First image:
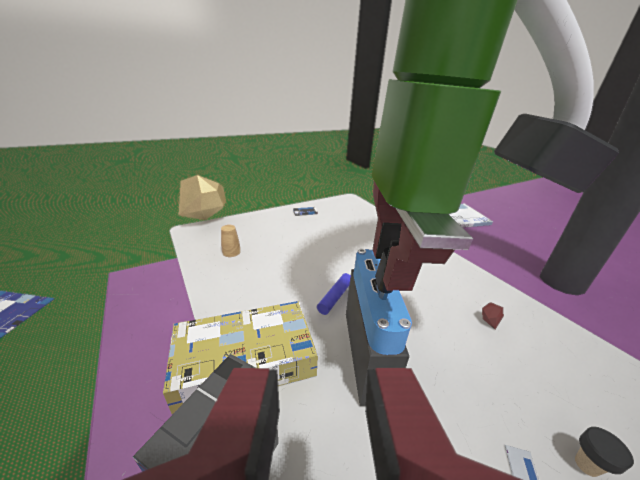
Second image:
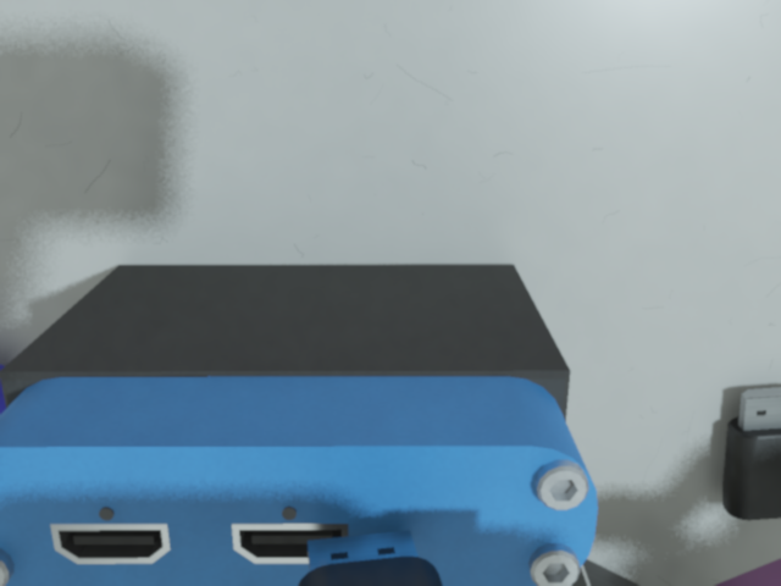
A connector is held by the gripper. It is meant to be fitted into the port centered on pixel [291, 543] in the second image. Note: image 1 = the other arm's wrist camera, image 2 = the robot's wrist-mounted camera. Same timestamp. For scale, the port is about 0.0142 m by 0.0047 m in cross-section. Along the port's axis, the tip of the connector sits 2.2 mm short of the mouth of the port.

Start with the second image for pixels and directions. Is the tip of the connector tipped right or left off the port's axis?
left

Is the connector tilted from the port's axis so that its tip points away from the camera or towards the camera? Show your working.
If it were straight, the connector would be seen about 39° from end-on
It's seen about 36° from end-on
Its rear end leans 39 - 36 = 3° towards the camera, so its tip points away from the camera
So: away

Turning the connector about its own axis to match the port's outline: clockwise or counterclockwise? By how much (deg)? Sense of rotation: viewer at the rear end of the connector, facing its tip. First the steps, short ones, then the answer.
Across its tip, its midline runs from x=307, y=553 to x=409, y=543
Matched to the port, that would run from x=307, y=553 to x=409, y=543
So it's rolled about 0°
So: 0 deg

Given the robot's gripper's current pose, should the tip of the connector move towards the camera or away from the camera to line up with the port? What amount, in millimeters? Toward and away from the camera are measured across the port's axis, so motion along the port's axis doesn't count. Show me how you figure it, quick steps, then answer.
The second image: tip at x=359, y=548, port at x=291, y=543
The first image: tip at x=380, y=292, port at x=376, y=285
Let g be the gap along the axis, d the offset away from the second image's camera, and s the offset to the right in the second image
s ≈ 9.4 mm
In the second image it looks -0.8 mm out along the axis: 0.63 g + 0.78 d - 0.05 s = -0.8
In the first image it looks -3.8 mm out along the axis: 0.78 g - 0.12 d - 0.61 s = -3.8
Solving: g = 2.1 mm, d = -2.2 mm
So: away, 2.2 mm

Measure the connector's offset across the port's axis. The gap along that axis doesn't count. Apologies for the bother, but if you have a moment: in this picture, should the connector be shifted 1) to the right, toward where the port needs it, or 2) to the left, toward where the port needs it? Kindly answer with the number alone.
2

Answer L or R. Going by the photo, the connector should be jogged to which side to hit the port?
L
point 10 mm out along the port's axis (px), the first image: x=378, y=274
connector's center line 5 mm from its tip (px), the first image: x=382, y=287
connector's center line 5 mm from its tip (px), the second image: x=363, y=571
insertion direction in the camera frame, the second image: [0.00, -0.34, 0.94]
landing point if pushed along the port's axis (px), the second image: x=359, y=538
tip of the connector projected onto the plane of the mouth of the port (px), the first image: x=380, y=294
